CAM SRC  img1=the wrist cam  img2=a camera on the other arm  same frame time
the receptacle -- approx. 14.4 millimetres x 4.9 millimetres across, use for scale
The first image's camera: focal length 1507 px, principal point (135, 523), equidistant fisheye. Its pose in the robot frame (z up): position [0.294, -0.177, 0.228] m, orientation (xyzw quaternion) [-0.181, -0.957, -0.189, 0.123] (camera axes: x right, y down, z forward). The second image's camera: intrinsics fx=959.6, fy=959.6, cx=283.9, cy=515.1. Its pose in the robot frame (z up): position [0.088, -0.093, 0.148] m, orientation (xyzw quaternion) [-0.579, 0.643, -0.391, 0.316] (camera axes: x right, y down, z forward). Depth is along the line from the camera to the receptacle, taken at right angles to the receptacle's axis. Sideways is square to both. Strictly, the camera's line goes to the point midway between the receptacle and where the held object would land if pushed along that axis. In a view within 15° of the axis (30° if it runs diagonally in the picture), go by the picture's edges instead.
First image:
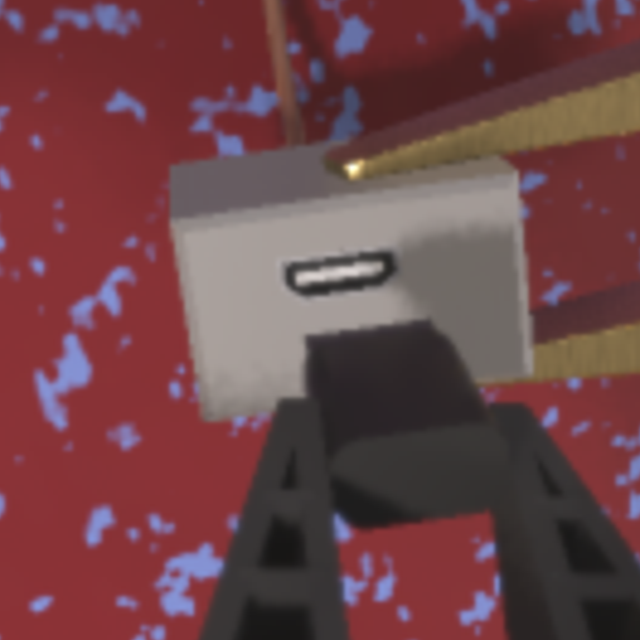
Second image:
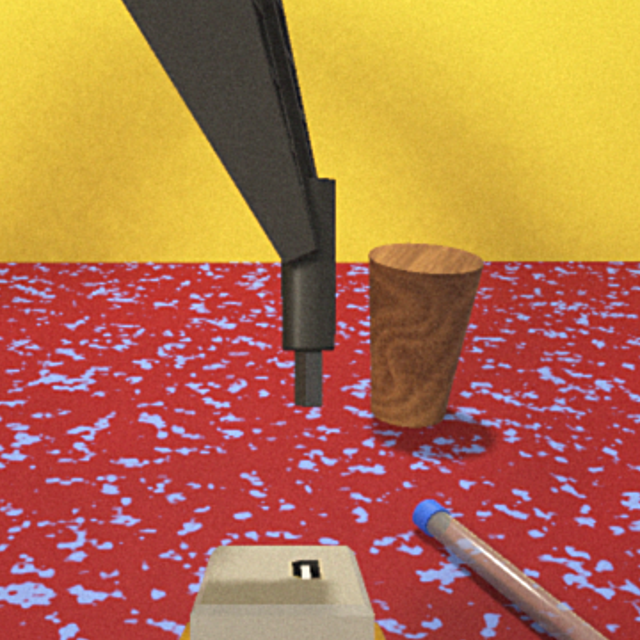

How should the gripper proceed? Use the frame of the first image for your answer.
It's lined up and straight, so guide it straight in.
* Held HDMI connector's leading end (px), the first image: (369, 345)
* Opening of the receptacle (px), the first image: (340, 274)
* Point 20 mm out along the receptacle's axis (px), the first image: (359, 322)
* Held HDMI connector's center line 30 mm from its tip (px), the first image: (411, 453)
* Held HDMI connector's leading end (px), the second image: (307, 404)
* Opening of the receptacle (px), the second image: (305, 568)
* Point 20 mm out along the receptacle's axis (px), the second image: (306, 455)
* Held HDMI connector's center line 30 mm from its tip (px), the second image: (308, 220)
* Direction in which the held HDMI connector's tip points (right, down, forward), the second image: [0.00, 0.98, 0.18]
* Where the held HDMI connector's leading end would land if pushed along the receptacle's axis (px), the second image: (306, 568)
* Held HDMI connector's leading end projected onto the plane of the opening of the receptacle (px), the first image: (340, 273)
